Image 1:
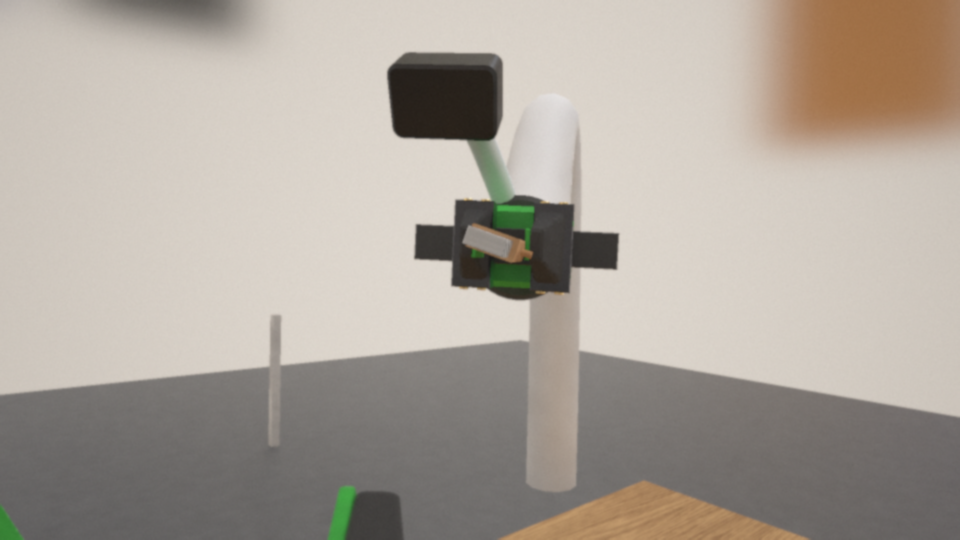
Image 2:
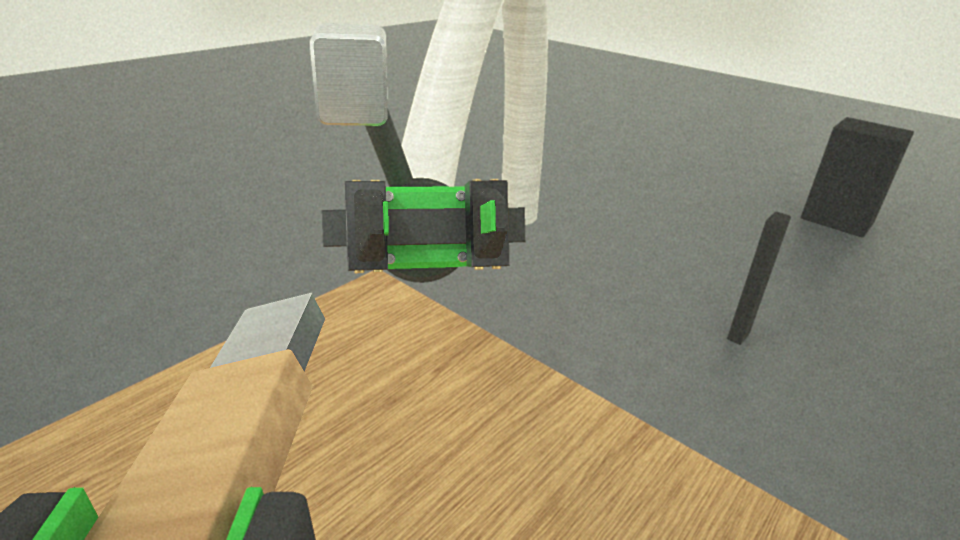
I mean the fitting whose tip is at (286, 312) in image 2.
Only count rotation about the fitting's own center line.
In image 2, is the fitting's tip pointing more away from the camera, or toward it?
away
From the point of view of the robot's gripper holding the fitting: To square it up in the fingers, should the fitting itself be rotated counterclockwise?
no
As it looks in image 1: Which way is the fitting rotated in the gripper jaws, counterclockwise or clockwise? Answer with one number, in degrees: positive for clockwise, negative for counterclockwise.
17
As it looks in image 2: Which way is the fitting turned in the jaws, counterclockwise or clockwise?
counterclockwise
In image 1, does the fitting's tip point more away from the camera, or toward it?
toward
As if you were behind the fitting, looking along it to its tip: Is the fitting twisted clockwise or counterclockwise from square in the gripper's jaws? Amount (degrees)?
counterclockwise, 17°
